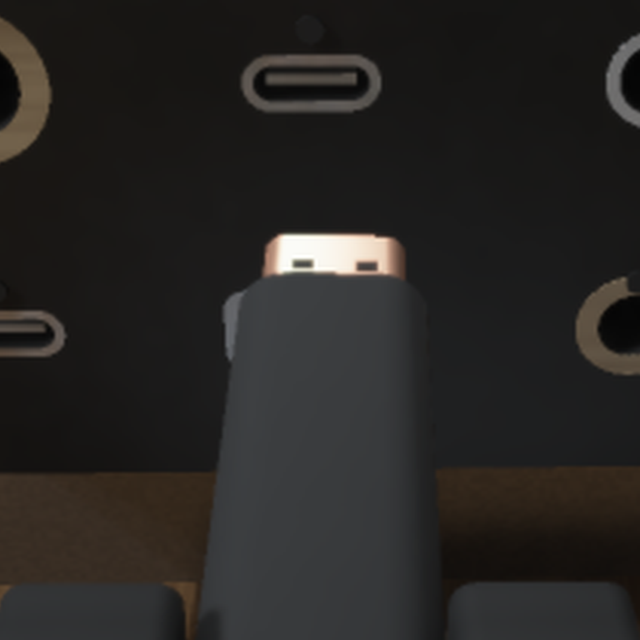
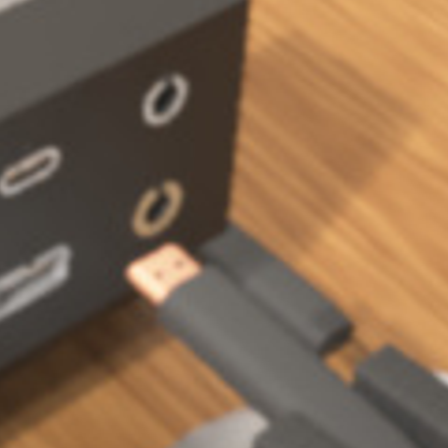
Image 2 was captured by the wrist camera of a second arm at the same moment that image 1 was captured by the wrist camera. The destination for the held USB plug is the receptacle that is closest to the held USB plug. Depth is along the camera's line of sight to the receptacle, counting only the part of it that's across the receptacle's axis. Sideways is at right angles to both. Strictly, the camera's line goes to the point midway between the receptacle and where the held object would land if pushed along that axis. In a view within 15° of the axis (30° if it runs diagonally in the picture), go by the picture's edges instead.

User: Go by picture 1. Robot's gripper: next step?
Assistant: Tilt the held USB plug's back end 4° to the near side, pivoting on its leading end. Move the held USB plug 1.8 mm left and 1.1 mm to the near side. Then guide it straight in.
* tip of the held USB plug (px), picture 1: (335, 251)
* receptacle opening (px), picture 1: (311, 83)
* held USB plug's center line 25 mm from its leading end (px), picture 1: (324, 550)
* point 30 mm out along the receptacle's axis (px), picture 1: (303, 292)
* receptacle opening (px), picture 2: (29, 171)
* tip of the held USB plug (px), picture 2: (151, 261)
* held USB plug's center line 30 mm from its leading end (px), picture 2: (309, 403)
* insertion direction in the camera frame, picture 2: [-0.69, -0.49, 0.53]
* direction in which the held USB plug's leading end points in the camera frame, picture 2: [-0.67, -0.55, 0.50]
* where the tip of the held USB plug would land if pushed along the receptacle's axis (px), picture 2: (39, 172)
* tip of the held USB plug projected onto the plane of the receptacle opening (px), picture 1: (335, 97)
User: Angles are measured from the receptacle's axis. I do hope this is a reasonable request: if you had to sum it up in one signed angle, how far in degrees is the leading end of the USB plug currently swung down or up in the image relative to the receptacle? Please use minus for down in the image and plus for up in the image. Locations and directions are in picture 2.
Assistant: +3°
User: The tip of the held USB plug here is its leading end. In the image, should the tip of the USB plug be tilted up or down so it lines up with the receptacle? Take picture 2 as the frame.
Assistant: down
